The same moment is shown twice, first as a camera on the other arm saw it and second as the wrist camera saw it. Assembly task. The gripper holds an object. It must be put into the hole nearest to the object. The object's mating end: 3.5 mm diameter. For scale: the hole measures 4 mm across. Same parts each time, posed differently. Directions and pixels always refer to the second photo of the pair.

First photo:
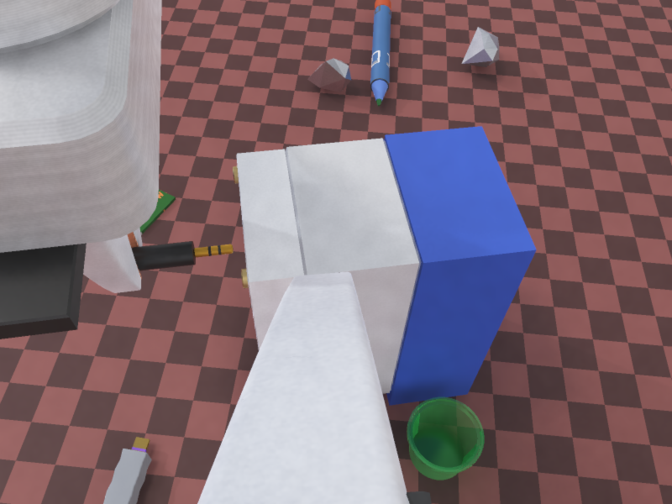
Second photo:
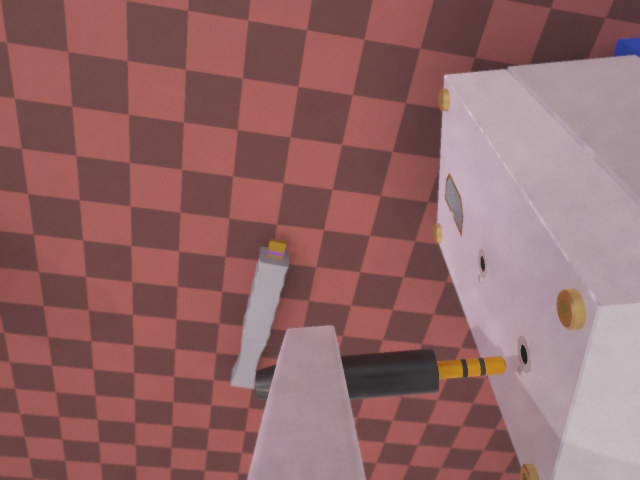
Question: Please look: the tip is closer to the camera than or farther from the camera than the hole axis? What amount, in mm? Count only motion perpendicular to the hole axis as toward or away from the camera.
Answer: 2.1 mm closer
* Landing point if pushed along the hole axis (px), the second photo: (528, 362)

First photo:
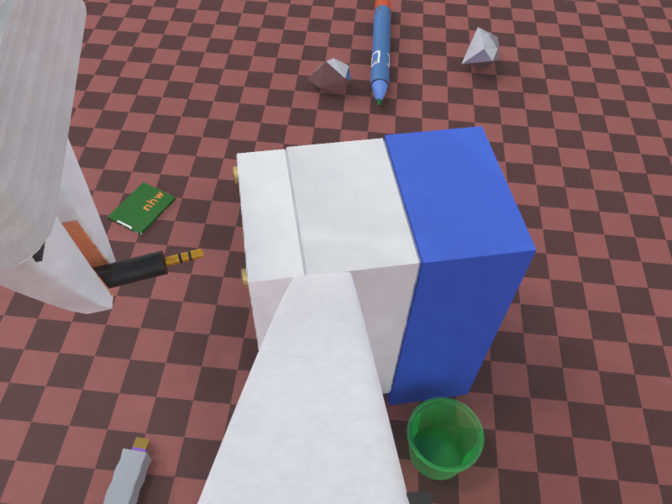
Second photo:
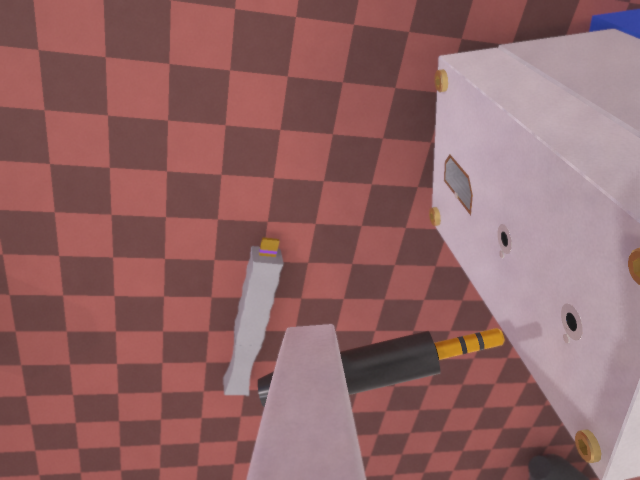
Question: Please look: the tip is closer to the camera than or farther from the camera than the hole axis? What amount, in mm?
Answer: 1.7 mm closer
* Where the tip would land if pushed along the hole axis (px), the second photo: (575, 321)

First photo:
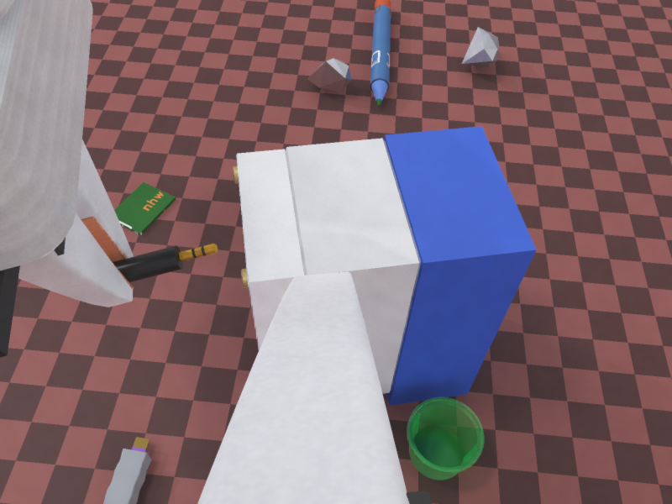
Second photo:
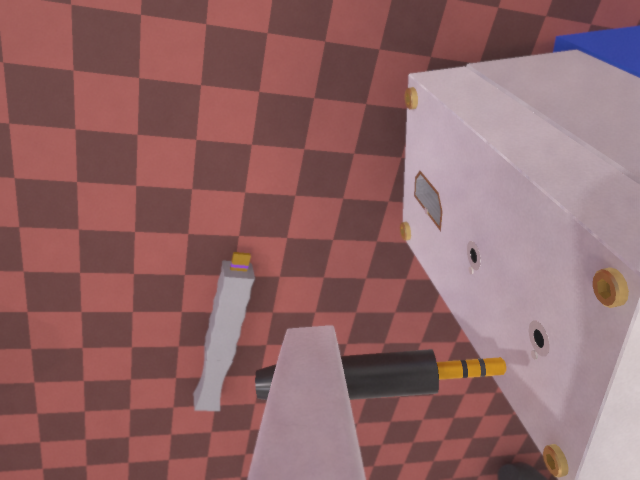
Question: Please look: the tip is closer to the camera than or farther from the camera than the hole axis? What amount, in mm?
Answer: 3.1 mm closer
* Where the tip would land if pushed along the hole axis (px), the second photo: (552, 355)

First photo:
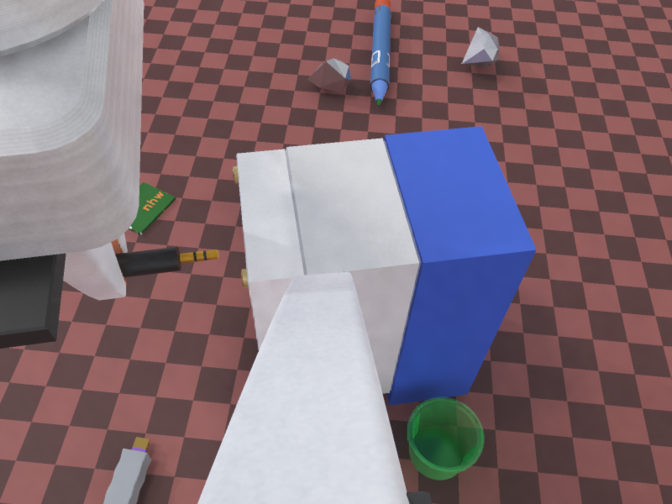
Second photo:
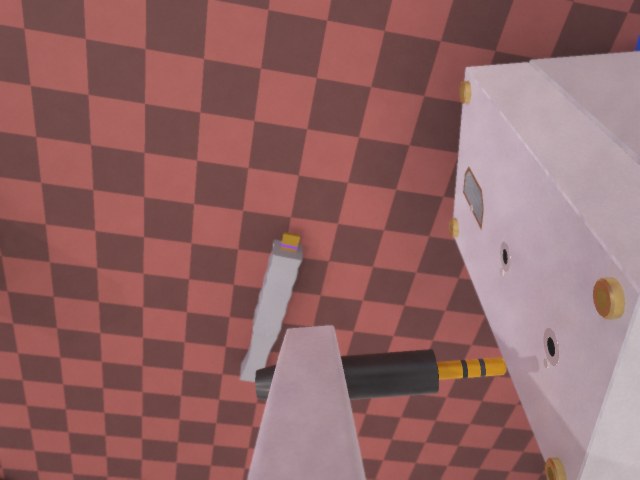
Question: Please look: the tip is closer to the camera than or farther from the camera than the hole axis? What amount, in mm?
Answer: 0.9 mm closer
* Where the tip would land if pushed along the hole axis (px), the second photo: (555, 362)

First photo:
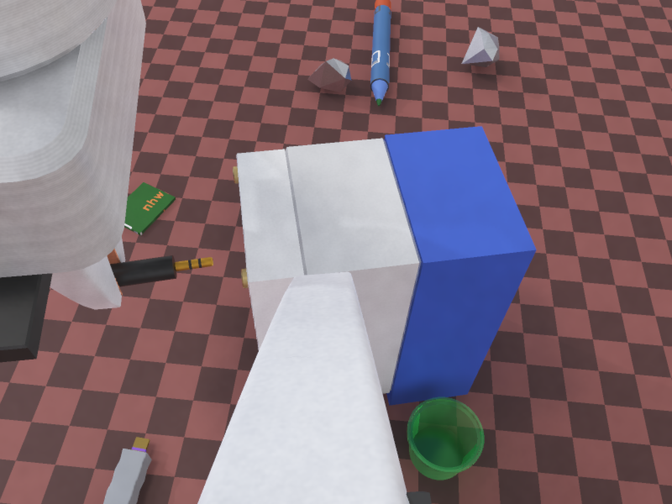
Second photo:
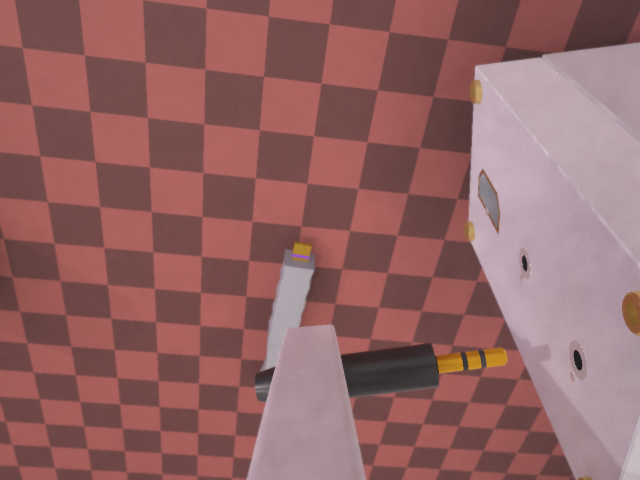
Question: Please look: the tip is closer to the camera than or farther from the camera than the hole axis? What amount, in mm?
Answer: 2.0 mm farther
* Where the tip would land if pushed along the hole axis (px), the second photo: (571, 349)
